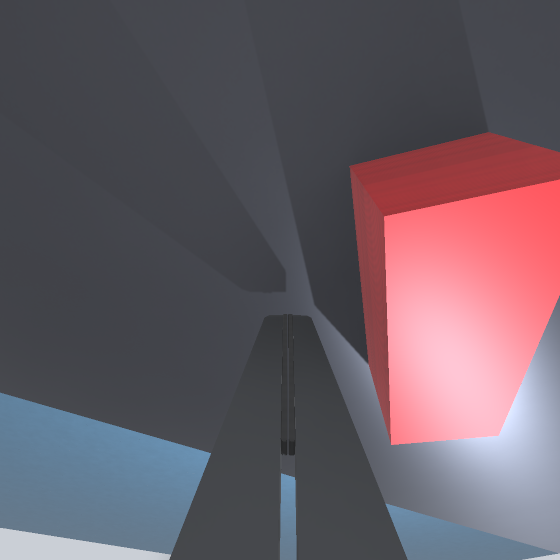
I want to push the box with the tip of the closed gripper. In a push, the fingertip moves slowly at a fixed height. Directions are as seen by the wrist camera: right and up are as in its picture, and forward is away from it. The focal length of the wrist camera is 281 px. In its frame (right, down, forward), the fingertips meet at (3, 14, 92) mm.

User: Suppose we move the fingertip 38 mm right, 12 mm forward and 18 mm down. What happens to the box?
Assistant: It slides, and turns counterclockwise by about 20° (seen from above).

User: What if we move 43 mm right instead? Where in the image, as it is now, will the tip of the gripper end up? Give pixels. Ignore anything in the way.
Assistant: (419, 321)
